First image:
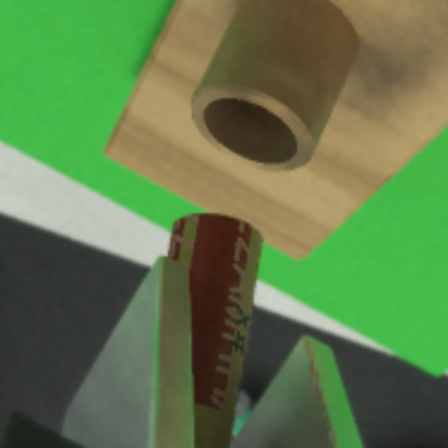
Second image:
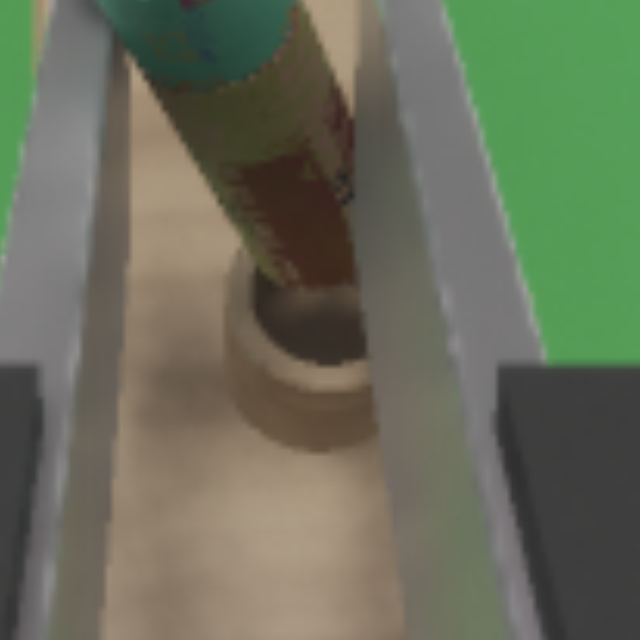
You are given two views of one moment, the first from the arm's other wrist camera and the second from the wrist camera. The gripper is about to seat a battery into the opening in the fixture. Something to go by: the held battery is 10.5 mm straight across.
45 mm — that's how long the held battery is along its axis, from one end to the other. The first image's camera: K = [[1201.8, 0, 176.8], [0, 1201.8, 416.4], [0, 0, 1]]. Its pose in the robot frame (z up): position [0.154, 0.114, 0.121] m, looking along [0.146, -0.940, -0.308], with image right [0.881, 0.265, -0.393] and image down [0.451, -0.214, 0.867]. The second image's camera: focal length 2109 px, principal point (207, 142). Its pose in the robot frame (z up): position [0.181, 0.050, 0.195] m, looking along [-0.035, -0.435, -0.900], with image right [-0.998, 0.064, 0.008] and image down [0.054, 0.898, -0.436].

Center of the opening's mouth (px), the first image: (250, 132)
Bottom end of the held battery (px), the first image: (218, 231)
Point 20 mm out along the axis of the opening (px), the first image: (183, 273)
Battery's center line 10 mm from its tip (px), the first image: (204, 312)
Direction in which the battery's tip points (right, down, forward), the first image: [0.16, -0.95, 0.26]
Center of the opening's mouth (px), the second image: (328, 292)
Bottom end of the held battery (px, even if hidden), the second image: (317, 223)
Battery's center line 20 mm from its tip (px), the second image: (255, 101)
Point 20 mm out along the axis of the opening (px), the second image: (345, 183)
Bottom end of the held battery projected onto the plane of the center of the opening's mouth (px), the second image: (307, 292)
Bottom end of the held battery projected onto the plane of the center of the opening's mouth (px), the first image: (261, 138)

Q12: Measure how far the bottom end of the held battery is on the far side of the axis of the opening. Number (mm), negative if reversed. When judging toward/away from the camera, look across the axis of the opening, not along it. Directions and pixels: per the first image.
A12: 0

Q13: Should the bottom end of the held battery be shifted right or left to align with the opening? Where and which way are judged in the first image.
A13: Left

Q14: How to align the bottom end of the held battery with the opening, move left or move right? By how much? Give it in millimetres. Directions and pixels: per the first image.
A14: Left, 2 mm

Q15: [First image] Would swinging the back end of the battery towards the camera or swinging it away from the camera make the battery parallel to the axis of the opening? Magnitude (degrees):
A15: Towards, 2.0°

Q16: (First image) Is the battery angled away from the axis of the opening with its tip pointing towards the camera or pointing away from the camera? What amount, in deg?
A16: Towards, 2.0°

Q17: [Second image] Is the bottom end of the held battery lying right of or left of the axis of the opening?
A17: Left

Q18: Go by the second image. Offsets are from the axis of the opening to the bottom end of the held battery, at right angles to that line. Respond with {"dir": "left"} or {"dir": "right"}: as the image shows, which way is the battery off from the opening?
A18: {"dir": "left"}

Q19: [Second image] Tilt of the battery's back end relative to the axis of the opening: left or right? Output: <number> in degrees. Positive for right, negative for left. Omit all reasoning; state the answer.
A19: -14.1

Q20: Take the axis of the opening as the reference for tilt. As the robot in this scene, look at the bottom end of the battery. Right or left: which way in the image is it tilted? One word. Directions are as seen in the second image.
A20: right
